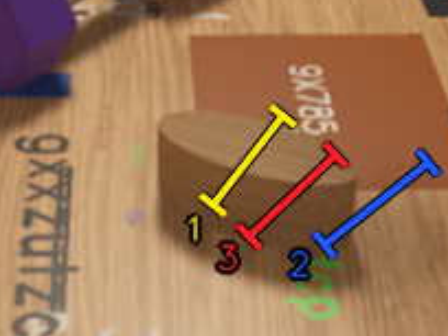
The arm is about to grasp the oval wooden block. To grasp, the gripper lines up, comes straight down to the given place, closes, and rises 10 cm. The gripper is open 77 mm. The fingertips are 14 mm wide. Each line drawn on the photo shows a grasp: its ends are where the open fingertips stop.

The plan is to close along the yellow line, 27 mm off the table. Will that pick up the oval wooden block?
Yes.
